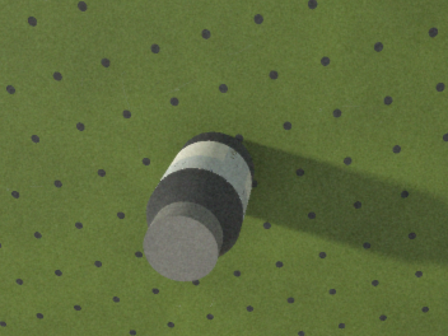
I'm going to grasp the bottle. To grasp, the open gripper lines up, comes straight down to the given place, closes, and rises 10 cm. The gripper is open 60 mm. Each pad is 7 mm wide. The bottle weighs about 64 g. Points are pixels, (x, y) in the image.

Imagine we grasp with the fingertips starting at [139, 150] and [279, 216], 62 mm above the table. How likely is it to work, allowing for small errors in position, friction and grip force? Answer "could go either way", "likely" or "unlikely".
unlikely
